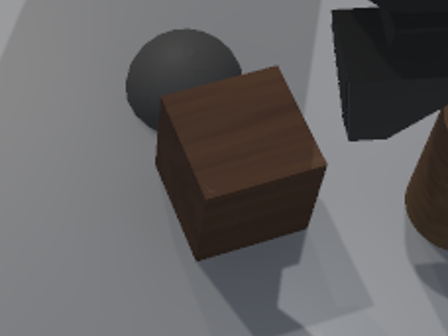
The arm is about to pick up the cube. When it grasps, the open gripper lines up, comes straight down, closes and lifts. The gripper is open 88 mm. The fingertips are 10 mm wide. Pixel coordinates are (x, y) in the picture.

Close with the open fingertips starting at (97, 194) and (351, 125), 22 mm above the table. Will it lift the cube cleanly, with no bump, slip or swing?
Yes.
